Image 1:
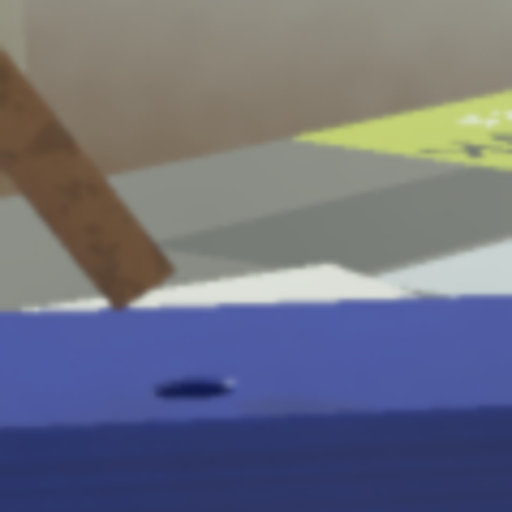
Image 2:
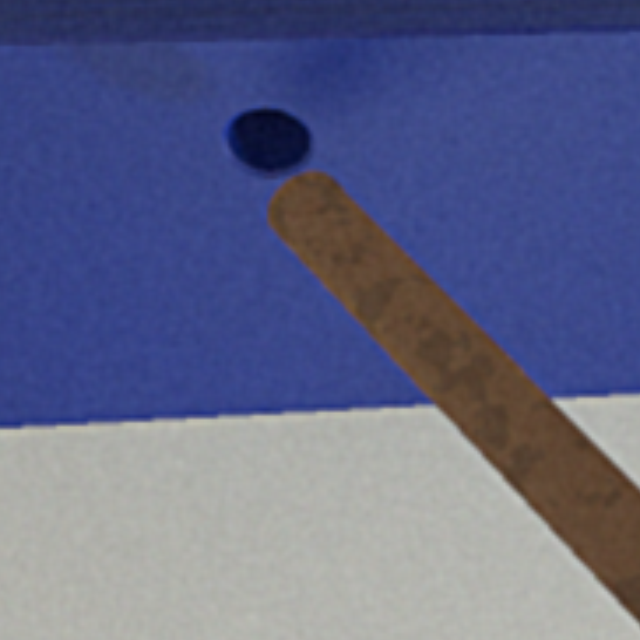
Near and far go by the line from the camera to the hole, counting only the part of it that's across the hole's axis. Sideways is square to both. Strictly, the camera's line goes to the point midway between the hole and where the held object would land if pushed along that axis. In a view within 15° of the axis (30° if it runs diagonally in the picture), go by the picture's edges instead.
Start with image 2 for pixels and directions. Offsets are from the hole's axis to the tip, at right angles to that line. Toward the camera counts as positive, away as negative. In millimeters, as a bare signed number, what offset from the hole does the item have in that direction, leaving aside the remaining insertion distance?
2
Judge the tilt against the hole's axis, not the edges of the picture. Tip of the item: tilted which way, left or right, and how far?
32° to the left
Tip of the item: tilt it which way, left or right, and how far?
32° to the right
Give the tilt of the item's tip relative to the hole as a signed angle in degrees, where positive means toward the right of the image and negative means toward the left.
-32°
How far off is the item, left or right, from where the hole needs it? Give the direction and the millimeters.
4 mm right
